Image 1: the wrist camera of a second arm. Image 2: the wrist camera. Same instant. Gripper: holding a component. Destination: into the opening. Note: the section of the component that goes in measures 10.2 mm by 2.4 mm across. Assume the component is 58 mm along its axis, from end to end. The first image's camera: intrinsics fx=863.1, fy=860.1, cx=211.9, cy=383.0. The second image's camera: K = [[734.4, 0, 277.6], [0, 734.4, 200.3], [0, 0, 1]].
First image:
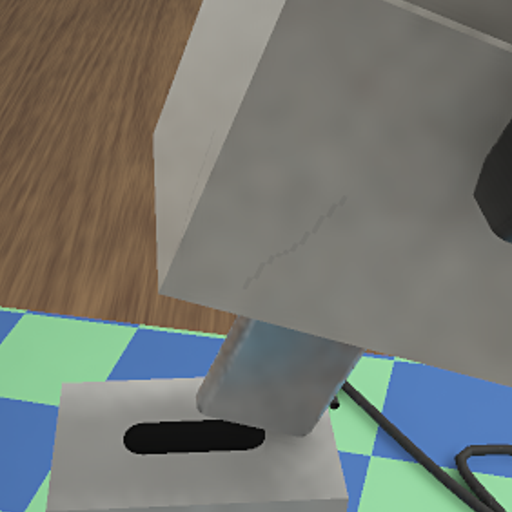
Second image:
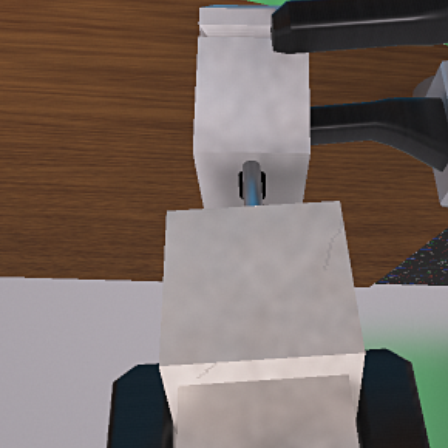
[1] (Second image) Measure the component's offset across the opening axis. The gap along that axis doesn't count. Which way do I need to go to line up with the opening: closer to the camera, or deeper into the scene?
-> Deeper into the scene.

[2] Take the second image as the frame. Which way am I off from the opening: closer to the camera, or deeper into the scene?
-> Closer to the camera.

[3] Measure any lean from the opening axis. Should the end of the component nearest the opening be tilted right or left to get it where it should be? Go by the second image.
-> right

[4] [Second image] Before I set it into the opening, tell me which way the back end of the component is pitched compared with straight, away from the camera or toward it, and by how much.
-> Toward the camera by 21.9°

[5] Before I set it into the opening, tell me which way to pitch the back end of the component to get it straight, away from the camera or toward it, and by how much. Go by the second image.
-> Away from the camera by 21.9°
